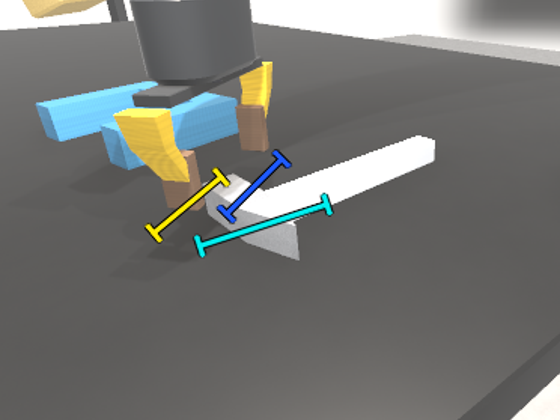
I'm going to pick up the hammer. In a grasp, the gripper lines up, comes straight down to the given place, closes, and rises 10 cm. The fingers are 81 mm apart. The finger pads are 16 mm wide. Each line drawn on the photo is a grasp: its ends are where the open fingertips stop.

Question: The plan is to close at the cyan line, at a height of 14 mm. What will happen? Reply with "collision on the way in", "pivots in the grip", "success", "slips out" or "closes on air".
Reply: success
